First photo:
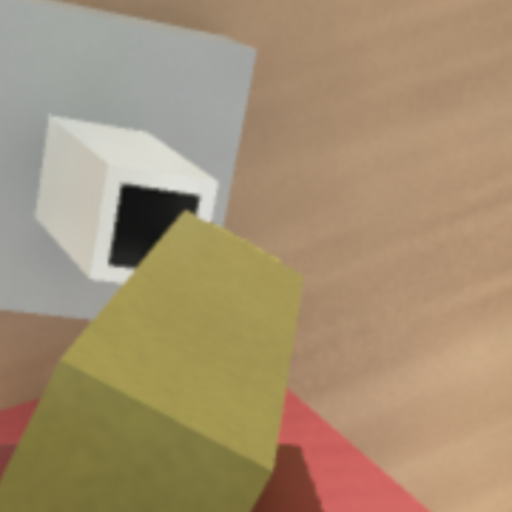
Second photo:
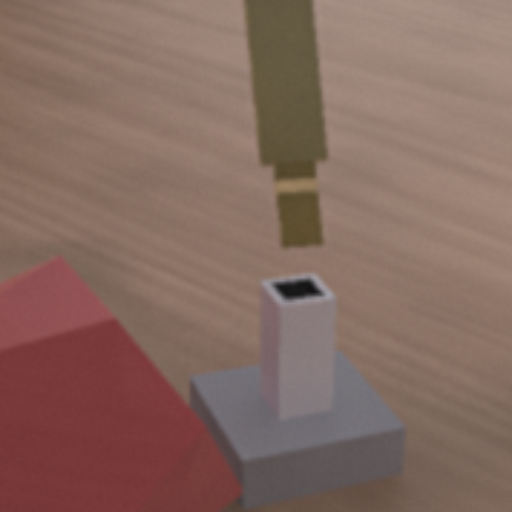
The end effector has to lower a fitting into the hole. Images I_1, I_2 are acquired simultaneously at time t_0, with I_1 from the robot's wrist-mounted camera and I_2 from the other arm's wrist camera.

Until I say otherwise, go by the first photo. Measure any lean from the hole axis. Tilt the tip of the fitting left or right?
Left
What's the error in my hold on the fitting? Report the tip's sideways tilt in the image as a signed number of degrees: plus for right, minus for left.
22.8°
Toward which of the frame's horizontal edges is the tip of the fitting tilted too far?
Toward the bottom edge
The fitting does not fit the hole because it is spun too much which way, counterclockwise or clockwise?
clockwise
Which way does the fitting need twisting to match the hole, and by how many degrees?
Counterclockwise, 16.7°
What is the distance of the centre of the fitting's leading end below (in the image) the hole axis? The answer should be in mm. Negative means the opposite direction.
2
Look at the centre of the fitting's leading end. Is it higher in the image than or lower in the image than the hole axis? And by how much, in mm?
2 mm lower
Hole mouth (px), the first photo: [154, 230]
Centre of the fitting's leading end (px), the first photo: [226, 274]
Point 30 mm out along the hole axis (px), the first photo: [260, 324]
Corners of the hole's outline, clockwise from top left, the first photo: [122, 184], [199, 196], [184, 274], [109, 264]
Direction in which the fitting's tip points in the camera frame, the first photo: [0.00, -0.36, 0.93]
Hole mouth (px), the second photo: [297, 289]
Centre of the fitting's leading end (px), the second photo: [301, 246]
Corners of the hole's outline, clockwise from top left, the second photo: [271, 283], [309, 278], [324, 295], [285, 300]
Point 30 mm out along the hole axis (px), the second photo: [300, 137]
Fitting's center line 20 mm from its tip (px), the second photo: [290, 135]
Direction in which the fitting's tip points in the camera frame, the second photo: [0.08, 0.99, 0.12]
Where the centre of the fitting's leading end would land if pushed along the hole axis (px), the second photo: [300, 299]
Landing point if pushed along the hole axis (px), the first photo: [191, 245]
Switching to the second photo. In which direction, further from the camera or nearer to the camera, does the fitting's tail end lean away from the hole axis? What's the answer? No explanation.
Further
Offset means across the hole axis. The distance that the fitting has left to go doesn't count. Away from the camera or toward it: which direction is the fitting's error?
Toward the camera.
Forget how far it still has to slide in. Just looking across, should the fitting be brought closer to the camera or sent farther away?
farther away
